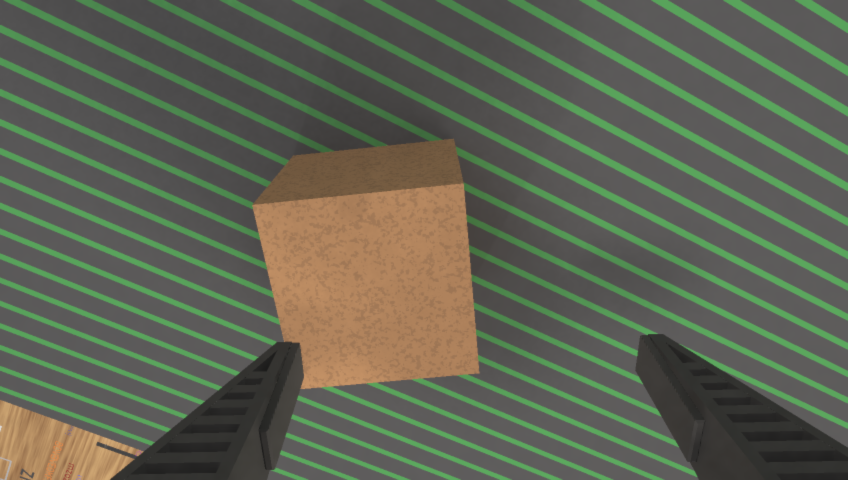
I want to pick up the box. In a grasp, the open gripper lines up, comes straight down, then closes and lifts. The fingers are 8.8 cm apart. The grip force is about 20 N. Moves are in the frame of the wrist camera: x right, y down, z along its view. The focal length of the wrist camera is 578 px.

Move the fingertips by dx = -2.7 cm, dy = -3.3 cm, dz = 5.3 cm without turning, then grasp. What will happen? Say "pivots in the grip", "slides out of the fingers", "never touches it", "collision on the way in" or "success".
success

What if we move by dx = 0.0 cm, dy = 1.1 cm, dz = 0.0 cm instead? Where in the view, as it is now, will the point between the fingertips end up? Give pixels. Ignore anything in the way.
(469, 396)

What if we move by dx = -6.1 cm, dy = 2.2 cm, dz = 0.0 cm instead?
(237, 439)

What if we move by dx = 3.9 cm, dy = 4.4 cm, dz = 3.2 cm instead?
(582, 473)

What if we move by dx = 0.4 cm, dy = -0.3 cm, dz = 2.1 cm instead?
(476, 330)

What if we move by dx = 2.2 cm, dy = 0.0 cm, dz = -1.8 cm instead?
(570, 371)

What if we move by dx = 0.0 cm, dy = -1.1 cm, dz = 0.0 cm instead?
(469, 314)

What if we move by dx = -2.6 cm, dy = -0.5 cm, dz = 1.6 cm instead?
(377, 327)
